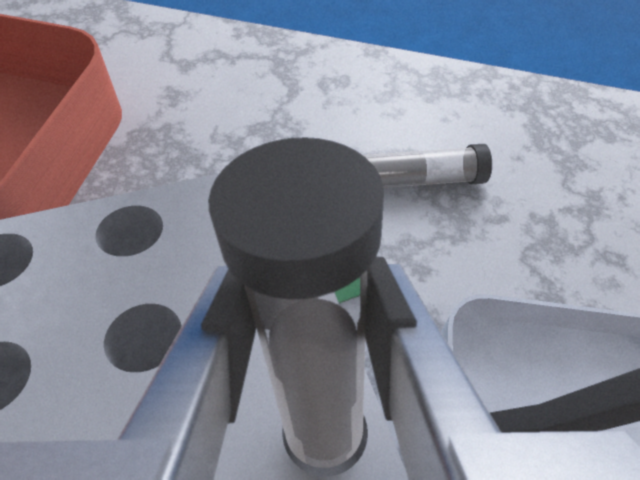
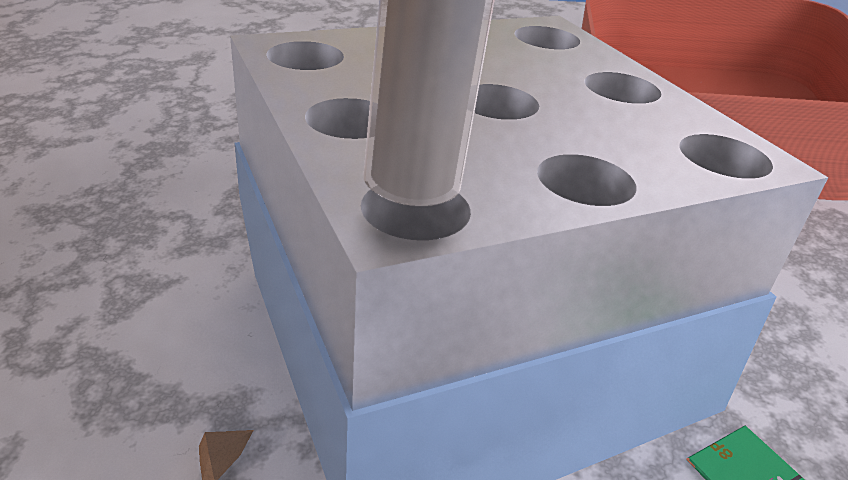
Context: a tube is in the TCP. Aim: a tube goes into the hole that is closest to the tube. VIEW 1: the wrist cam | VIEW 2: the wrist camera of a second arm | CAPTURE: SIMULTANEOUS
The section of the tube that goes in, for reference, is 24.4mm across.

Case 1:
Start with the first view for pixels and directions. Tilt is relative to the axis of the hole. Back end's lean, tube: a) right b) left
b

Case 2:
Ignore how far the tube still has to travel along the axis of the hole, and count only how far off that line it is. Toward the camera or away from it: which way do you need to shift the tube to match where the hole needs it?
Away

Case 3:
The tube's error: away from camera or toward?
Toward the camera.

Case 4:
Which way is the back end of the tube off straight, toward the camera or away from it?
Away from the camera, by 3°.

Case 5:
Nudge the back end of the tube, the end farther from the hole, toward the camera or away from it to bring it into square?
Toward the camera

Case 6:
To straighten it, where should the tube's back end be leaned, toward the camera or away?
It should be leaned toward the camera.
